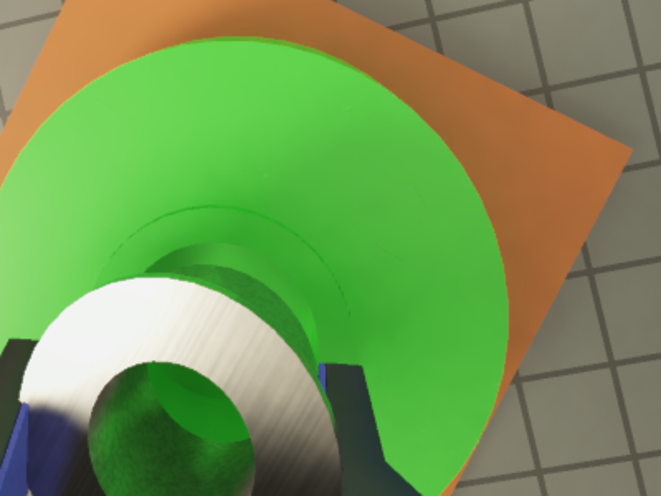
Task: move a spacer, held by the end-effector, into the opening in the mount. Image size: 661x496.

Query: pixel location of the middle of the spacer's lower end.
(214, 368)
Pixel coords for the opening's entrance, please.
(216, 343)
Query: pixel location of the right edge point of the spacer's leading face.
(315, 404)
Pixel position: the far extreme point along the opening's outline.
(197, 442)
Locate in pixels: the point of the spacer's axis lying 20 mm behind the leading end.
(175, 438)
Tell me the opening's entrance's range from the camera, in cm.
14.6 cm
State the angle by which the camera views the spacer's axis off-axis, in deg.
31.4°
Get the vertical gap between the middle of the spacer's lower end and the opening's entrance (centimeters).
1.33 cm
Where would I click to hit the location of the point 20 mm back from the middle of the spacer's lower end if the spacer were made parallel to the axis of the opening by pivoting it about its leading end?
(200, 442)
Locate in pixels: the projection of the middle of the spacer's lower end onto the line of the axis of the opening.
(208, 381)
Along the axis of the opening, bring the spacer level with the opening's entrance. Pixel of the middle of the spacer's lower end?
(221, 332)
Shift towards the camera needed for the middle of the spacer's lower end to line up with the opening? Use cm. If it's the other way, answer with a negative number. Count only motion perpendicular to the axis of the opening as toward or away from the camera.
-0.24
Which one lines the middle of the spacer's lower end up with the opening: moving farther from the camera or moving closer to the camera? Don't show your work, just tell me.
farther
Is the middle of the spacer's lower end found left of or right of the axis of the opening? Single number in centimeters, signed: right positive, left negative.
0.05
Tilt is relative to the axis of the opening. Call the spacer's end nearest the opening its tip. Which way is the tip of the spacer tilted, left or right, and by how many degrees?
Right, 10.5 degrees
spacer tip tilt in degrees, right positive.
10.5
